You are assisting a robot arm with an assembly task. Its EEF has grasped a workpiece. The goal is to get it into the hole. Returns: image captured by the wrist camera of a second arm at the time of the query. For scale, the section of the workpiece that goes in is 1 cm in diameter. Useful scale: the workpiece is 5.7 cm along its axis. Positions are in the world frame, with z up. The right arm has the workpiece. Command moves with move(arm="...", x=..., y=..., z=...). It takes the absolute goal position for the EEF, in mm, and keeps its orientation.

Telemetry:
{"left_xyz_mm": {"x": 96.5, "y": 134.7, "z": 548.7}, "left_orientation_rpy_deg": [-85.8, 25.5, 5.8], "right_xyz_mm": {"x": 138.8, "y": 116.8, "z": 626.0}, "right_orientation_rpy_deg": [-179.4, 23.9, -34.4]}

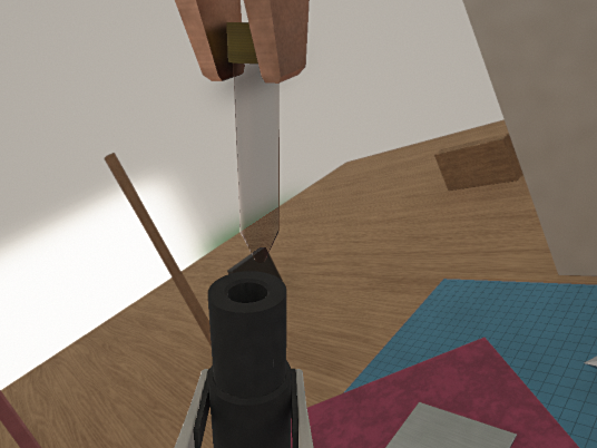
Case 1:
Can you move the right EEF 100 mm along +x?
move(arm="right", x=238.8, y=116.8, z=626.0)
